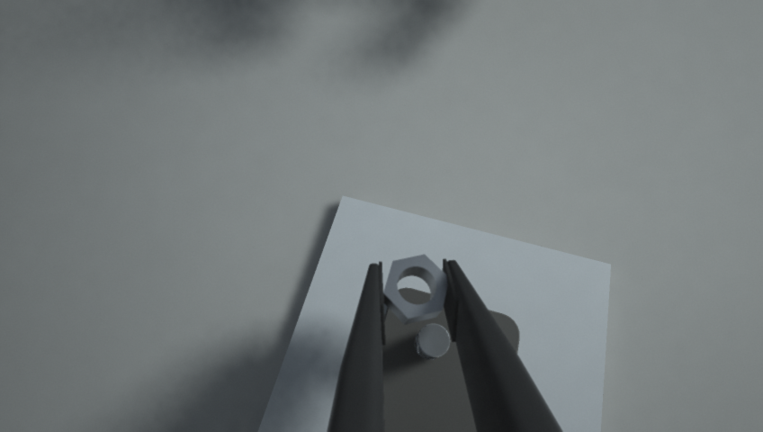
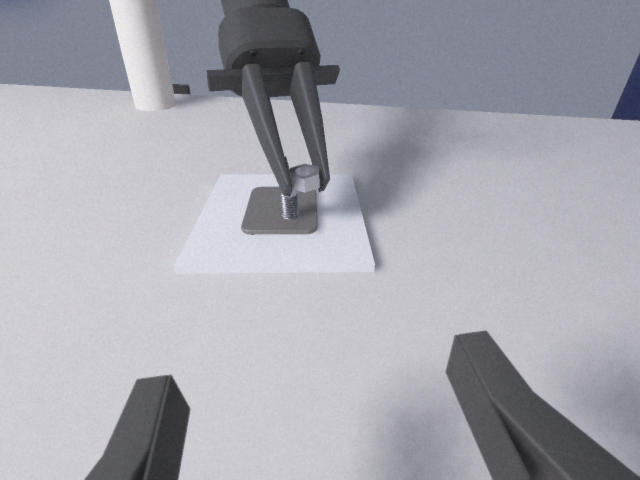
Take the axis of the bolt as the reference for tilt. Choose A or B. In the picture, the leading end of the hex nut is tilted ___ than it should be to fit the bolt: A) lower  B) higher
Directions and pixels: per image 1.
A
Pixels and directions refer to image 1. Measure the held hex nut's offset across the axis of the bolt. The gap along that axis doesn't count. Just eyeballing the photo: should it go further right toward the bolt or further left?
It should go further right.
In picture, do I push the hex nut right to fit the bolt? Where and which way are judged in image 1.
Yes
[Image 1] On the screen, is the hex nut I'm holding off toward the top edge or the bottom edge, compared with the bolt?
top
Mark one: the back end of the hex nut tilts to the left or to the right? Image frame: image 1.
right
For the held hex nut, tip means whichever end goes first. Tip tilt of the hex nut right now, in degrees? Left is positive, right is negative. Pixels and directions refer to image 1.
+4°
